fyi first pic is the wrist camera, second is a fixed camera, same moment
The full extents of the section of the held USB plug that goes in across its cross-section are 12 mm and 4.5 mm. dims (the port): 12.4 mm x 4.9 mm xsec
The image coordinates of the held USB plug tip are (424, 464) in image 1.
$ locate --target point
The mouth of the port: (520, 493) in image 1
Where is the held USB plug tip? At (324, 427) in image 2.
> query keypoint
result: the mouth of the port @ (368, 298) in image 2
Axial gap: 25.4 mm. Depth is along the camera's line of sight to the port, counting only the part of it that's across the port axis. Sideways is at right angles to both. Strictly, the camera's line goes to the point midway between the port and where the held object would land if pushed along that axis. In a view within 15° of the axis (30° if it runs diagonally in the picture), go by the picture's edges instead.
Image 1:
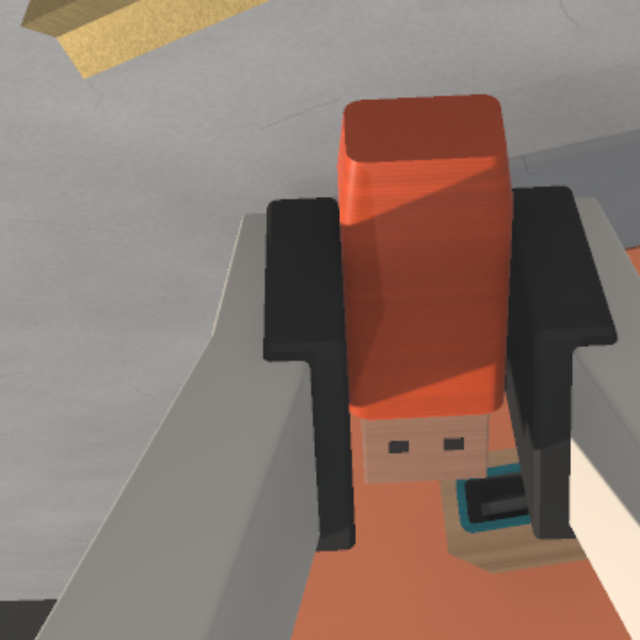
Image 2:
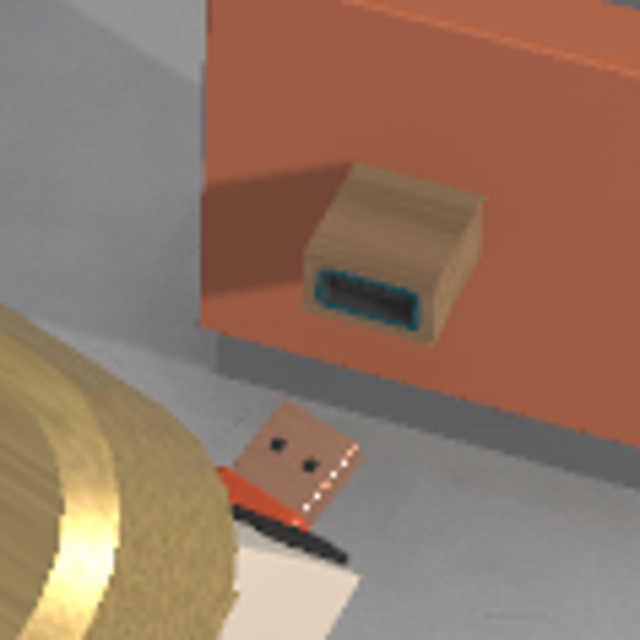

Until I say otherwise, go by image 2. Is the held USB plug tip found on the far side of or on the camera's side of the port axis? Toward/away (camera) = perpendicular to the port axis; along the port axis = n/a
camera's side

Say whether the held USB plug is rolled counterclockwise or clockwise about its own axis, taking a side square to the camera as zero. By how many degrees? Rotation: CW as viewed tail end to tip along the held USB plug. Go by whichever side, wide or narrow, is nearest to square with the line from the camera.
counterclockwise, 25°

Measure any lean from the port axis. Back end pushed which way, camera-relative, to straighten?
Toward the camera.

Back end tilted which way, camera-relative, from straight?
Away from the camera.

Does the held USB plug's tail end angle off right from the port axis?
no

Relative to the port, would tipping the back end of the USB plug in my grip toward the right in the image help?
Yes
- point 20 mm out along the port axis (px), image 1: (471, 462)
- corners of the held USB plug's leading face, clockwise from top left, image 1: (362, 449), (483, 443), (487, 479), (364, 485)
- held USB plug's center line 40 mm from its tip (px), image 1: (424, 162)
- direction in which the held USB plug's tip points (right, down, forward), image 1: [0.03, 0.71, 0.70]
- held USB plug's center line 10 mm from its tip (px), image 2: (277, 489)
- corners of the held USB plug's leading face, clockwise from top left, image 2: (284, 396), (358, 443), (365, 457), (292, 411)
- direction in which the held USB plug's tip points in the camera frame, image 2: [0.59, -0.76, 0.28]
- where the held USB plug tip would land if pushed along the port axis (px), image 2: (393, 302)
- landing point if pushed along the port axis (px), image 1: (491, 503)

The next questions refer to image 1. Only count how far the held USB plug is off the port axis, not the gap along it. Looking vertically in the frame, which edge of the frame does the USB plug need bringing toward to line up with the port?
The top edge

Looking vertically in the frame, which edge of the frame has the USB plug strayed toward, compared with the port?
The bottom edge

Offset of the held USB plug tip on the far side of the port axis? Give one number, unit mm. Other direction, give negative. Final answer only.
+2

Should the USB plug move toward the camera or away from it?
toward
